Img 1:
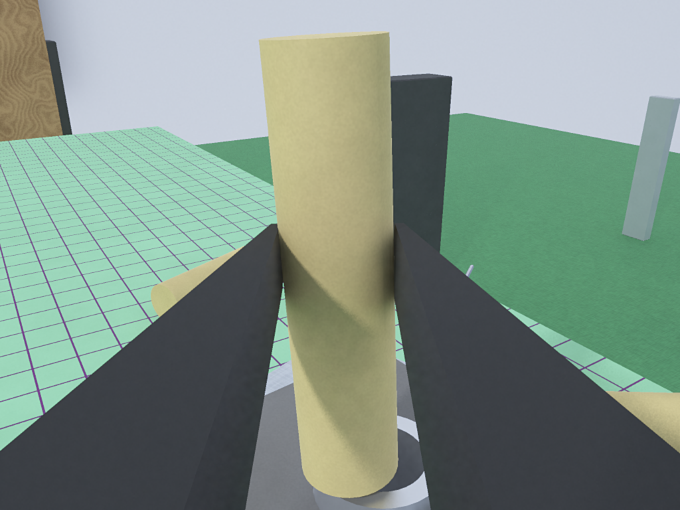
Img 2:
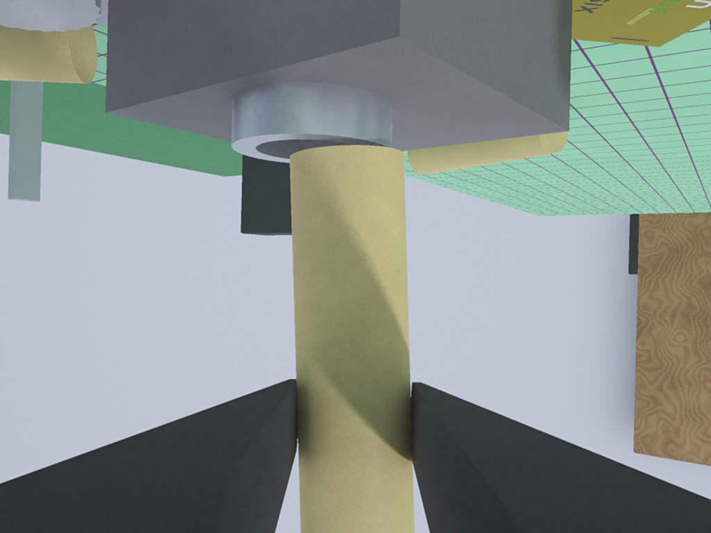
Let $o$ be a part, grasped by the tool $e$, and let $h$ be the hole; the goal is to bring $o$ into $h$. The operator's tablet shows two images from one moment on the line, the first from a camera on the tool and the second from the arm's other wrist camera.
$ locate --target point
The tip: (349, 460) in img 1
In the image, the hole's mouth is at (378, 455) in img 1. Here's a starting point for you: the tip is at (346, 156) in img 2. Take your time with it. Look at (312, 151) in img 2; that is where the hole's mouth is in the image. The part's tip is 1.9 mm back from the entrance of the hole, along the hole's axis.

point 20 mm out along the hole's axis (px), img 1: (380, 402)
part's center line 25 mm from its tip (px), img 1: (345, 391)
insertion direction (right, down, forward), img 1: [0.00, 0.92, 0.39]
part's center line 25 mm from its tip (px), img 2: (349, 255)
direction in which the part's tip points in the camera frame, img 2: [-0.03, -1.00, 0.00]
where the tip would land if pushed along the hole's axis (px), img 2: (347, 148)
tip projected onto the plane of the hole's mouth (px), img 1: (349, 465)
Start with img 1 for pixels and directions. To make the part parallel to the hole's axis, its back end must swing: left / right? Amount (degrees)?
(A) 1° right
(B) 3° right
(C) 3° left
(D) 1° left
B
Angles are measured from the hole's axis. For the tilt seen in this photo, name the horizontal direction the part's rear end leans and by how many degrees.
Left, 3°
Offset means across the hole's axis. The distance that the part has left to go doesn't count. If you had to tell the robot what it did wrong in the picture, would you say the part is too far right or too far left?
I'd say it's too far left.
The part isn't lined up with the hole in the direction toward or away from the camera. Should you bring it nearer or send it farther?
Farther
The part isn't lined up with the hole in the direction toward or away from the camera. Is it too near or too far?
Too near
